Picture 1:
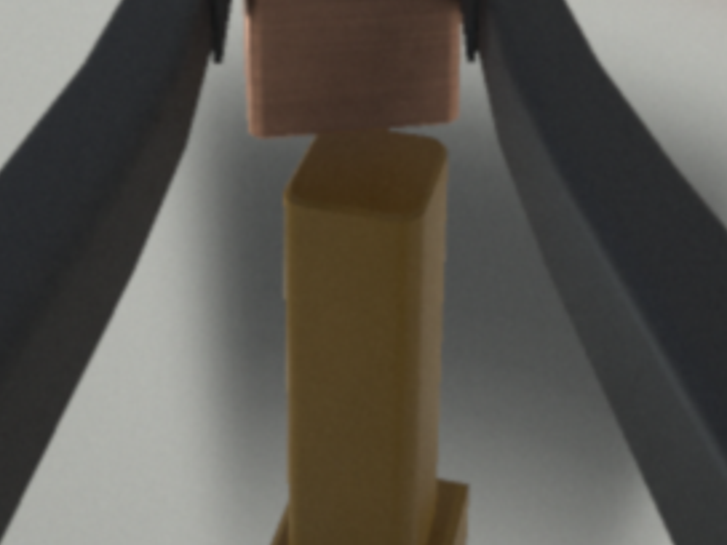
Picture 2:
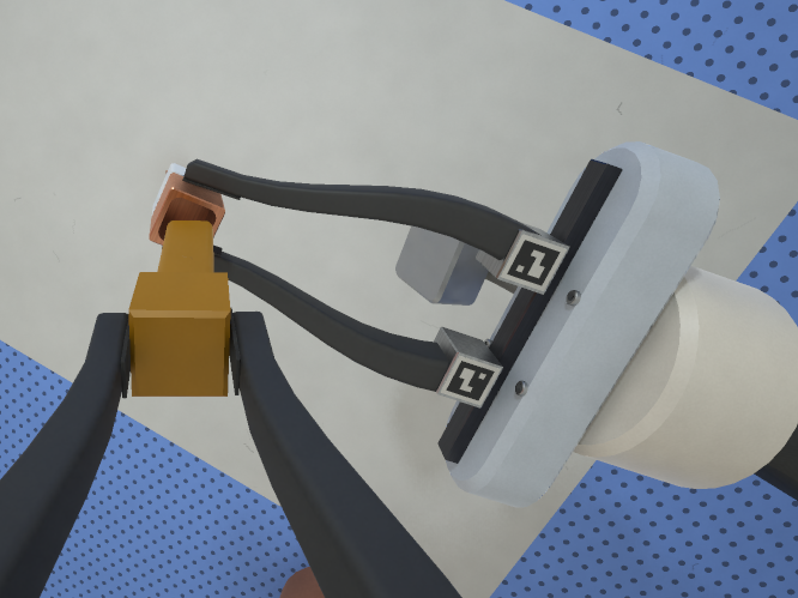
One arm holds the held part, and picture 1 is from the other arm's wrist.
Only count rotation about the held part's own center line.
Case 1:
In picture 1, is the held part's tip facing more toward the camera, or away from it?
toward
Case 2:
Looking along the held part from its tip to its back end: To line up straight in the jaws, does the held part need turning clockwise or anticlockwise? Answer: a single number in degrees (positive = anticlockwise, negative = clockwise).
0
